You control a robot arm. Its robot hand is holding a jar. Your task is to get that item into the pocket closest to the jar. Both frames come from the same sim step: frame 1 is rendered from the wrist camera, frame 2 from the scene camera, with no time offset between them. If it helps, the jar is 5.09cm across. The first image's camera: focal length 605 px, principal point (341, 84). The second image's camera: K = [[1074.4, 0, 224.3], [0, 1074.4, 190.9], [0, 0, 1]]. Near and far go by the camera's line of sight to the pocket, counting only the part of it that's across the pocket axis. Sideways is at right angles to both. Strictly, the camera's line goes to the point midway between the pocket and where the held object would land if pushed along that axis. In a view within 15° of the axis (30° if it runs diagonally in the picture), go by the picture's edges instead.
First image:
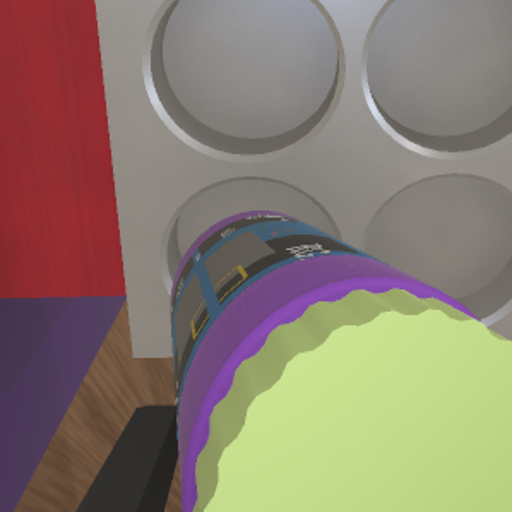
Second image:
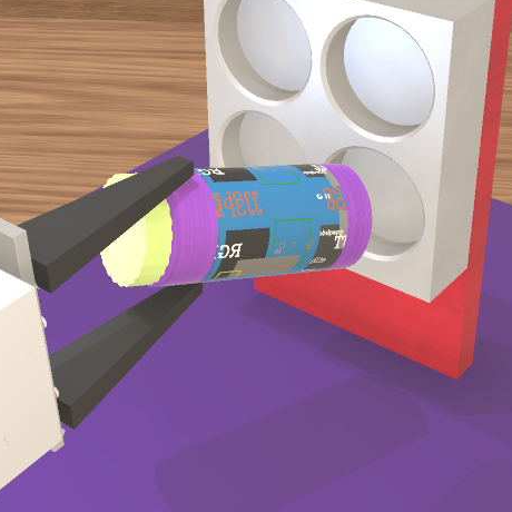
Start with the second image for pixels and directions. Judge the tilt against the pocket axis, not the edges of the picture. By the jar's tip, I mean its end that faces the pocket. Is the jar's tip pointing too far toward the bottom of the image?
Yes
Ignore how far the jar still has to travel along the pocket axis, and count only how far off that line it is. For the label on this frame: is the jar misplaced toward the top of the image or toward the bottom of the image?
Top
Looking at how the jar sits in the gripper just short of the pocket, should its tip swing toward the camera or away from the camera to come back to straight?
Its tip should swing 2.7° away from the camera.
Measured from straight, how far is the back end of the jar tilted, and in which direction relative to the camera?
2.7°, away from the camera
